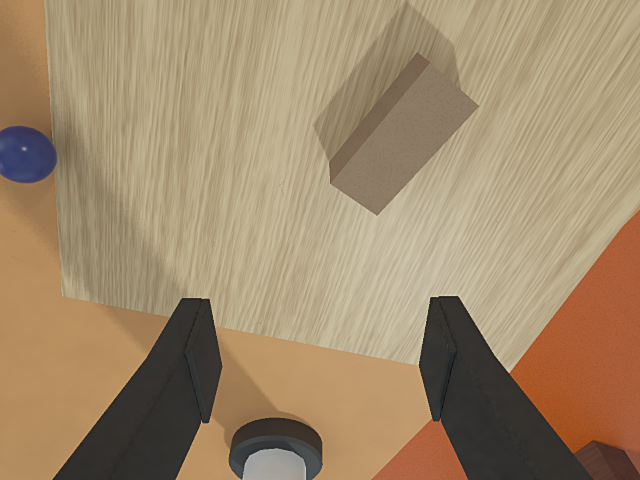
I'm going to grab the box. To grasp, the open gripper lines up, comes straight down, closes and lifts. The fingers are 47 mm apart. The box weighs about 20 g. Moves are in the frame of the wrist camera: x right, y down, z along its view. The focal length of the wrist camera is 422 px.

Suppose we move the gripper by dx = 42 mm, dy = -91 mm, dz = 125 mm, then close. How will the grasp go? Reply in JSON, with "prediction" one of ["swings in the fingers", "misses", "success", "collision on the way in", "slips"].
{"prediction": "collision on the way in"}
